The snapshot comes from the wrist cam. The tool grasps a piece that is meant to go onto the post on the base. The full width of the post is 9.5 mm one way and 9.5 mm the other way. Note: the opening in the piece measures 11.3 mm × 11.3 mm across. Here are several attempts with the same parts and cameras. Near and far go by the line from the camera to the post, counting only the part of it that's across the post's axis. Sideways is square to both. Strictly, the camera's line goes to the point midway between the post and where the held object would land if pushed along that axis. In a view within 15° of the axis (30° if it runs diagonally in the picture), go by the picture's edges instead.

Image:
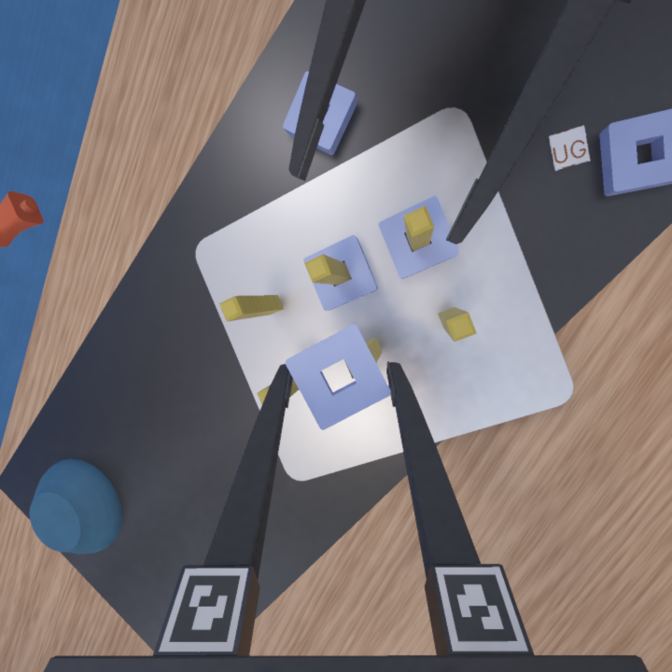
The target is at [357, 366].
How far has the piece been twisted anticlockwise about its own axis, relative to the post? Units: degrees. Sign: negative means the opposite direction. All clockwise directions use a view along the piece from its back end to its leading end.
5

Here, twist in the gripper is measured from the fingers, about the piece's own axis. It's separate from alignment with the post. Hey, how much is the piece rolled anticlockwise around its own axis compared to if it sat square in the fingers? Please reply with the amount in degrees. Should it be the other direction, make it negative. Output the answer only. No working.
27

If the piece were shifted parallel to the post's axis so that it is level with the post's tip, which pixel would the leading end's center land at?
[340, 372]

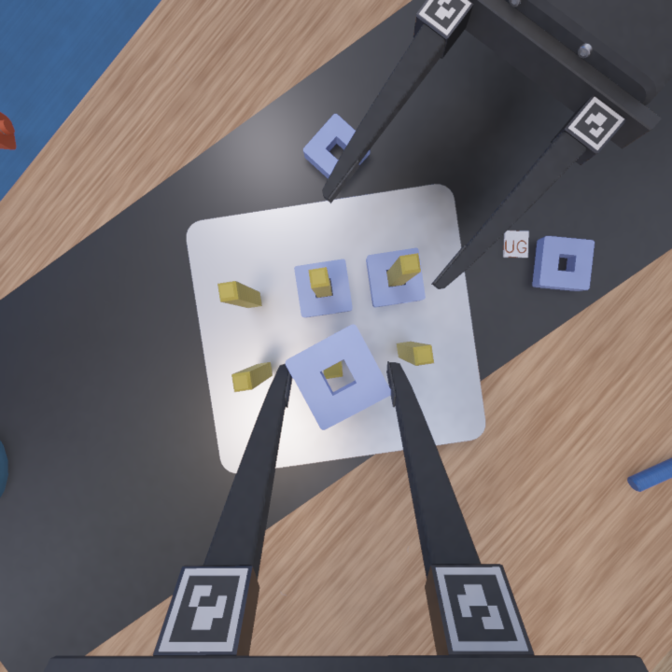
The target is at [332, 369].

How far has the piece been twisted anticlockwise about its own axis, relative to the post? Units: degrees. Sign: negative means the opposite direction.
20

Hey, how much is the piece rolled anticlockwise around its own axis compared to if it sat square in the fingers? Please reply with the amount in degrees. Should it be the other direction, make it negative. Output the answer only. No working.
27

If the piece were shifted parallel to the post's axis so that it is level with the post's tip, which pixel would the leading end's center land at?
[338, 368]

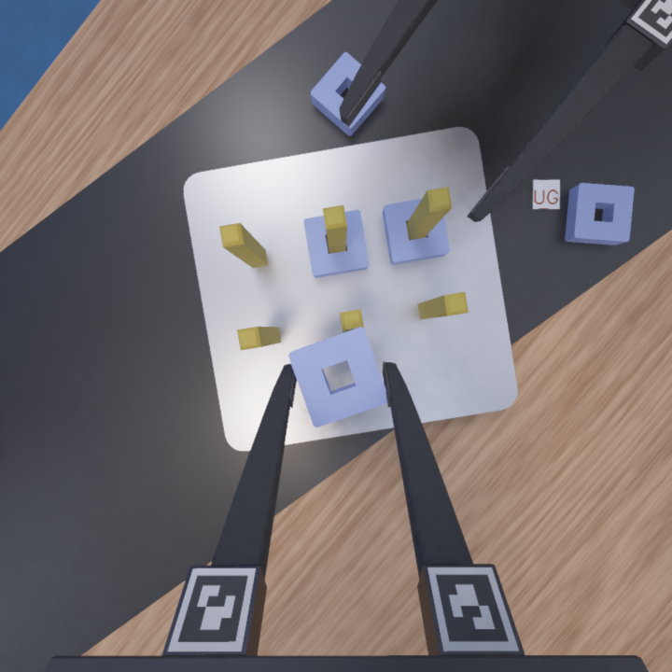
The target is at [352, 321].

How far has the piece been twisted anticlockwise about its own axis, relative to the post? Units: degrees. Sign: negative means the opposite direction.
10

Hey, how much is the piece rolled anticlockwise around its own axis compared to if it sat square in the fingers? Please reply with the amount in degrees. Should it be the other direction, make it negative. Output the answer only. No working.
19

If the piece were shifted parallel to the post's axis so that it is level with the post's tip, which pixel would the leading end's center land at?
[338, 374]

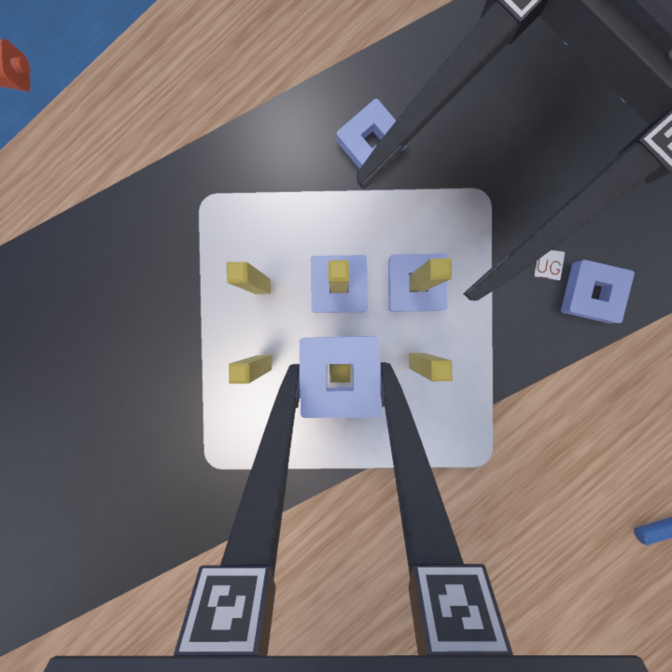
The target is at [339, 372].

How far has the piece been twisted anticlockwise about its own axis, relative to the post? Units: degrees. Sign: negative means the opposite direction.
0

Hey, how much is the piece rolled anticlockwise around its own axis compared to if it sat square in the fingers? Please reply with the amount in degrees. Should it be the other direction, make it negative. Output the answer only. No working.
0

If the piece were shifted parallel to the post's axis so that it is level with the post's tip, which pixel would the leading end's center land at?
[339, 372]

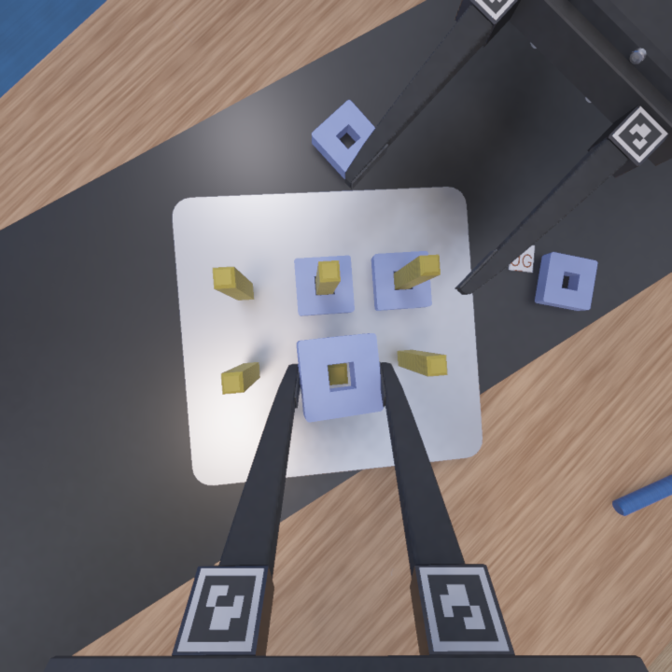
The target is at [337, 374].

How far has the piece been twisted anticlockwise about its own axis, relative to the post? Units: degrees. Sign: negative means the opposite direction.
2

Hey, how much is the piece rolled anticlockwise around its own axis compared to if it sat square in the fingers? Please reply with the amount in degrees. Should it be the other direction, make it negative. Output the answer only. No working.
5

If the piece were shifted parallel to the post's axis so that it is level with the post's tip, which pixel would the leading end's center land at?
[336, 373]

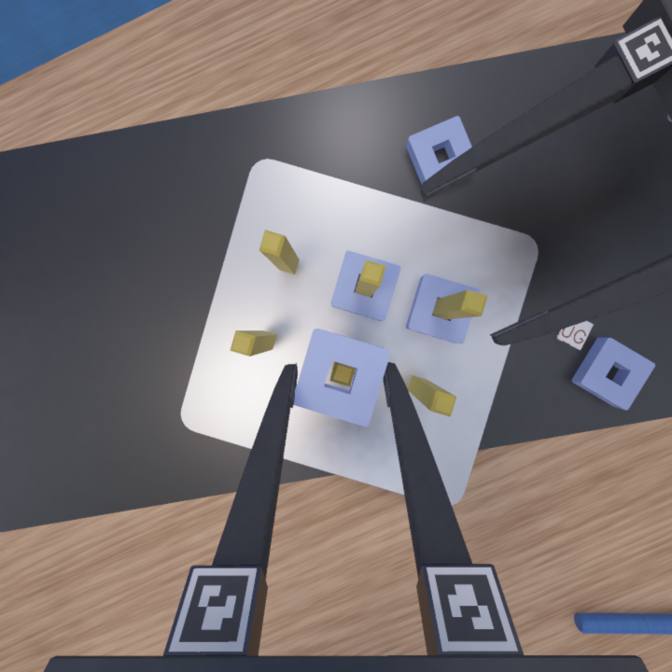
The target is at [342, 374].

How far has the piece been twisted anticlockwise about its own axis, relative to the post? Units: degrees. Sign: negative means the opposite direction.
0

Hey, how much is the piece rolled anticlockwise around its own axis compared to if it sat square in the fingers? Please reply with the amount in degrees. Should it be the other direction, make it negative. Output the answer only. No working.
-17

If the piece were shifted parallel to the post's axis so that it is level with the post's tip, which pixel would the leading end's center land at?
[340, 374]

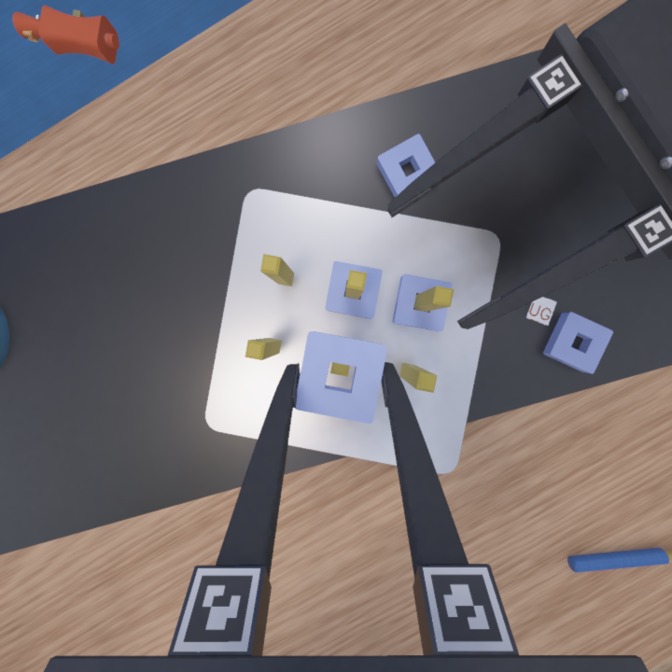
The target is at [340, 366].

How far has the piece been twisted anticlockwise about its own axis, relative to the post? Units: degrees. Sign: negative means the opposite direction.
0

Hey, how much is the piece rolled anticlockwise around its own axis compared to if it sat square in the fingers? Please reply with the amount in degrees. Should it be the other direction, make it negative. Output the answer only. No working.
-11

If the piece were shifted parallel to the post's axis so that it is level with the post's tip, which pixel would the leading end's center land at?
[340, 366]

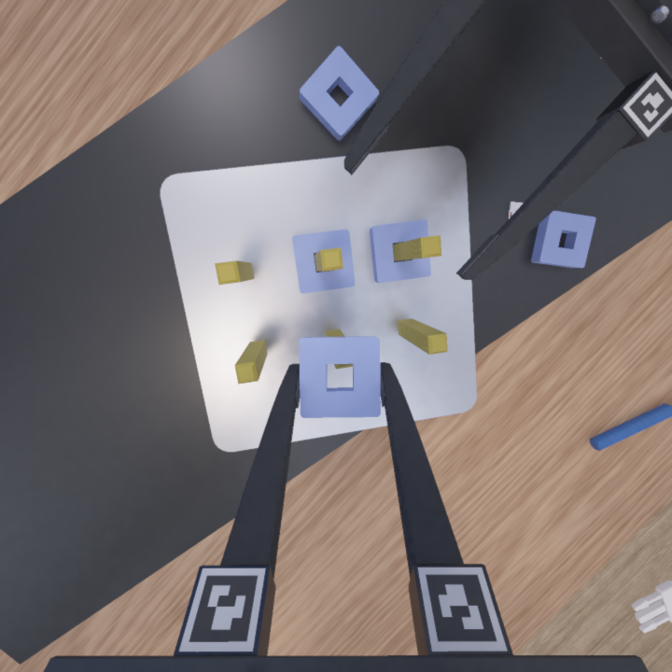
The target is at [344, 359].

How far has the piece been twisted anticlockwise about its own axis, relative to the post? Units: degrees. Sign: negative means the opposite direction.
-7

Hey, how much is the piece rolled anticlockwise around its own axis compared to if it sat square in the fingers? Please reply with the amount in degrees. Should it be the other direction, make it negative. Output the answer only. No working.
0

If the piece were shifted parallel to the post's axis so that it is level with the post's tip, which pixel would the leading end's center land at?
[336, 365]
